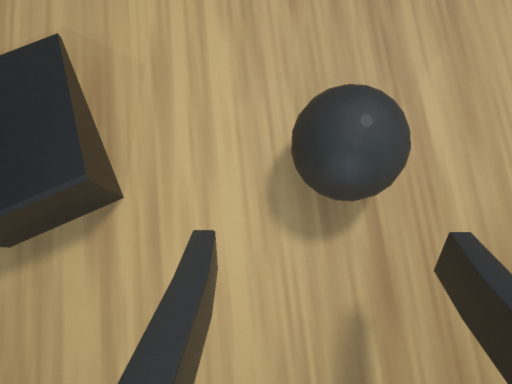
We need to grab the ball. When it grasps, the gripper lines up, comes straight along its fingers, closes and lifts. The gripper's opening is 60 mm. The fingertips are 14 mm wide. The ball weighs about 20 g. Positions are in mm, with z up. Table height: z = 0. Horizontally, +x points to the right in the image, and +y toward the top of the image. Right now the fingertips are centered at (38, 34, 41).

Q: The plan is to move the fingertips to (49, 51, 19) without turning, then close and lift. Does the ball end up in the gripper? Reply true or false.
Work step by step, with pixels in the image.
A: Open fingertips: (259, 201) and (435, 202)
Their height above the table: 19 mm
Way in: clear.
The fingers overlap it by 5 mm from their tips.
They only catch its edge, so the first finger pushes it aside.
Answer: false
